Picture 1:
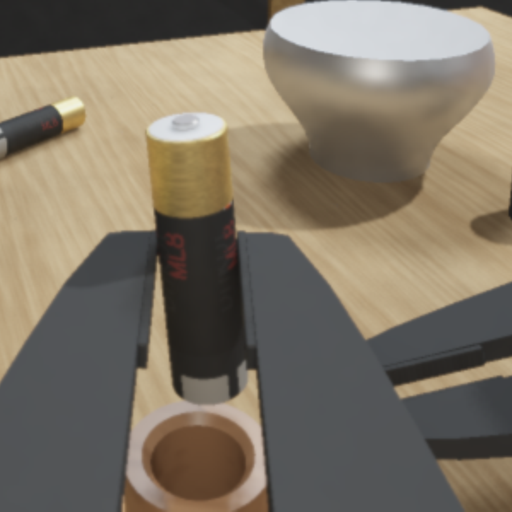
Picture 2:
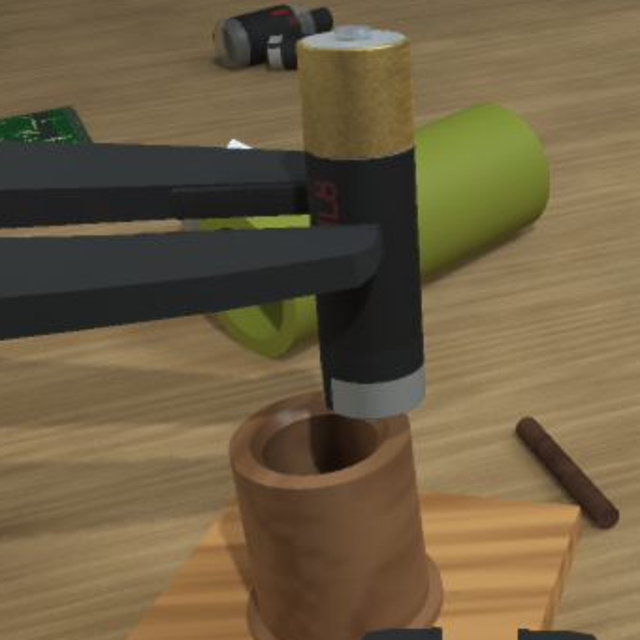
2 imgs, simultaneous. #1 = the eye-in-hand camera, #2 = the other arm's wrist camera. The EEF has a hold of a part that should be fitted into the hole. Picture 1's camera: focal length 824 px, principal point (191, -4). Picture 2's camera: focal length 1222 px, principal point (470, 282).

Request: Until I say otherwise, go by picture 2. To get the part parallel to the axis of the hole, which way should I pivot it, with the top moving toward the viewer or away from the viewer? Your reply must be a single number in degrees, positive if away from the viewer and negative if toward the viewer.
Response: -5
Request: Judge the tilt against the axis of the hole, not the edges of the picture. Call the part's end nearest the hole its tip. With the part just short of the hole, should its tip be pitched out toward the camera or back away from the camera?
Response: Back away from the camera
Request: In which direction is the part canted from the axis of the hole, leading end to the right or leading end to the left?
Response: Left
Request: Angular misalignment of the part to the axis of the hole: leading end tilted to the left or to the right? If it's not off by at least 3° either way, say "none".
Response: Left
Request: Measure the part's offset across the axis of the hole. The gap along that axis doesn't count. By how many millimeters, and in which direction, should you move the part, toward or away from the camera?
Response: 4.5 mm away from the camera
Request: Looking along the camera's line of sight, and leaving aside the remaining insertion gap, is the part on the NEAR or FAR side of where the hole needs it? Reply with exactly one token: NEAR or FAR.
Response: NEAR
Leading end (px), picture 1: (210, 380)
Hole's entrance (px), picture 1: (198, 453)
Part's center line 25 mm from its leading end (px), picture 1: (198, 257)
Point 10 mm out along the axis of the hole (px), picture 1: (198, 405)
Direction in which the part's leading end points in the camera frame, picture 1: [0.09, 0.98, 0.20]
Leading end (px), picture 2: (374, 398)
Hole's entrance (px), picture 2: (319, 435)
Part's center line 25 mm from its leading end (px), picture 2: (364, 227)
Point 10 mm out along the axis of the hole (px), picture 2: (309, 375)
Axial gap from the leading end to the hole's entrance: 7.4 mm
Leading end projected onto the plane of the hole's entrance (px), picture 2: (380, 442)
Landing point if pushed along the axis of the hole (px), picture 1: (209, 414)
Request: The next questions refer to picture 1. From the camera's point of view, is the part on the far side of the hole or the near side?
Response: The far side
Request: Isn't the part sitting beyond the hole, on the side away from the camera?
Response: Yes
